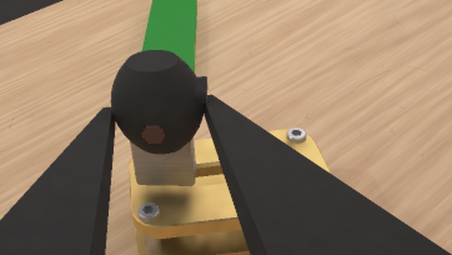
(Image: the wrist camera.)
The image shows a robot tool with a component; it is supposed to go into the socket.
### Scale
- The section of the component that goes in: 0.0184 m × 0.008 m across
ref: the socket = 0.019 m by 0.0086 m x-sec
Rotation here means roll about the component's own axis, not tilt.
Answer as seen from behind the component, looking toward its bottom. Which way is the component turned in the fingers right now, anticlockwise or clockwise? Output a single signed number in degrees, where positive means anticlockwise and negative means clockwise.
-11
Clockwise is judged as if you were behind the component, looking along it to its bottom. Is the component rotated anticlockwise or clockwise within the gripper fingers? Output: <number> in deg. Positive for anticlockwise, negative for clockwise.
-11
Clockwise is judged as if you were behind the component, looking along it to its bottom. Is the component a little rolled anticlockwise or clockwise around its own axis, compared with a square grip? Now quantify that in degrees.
clockwise, 11°
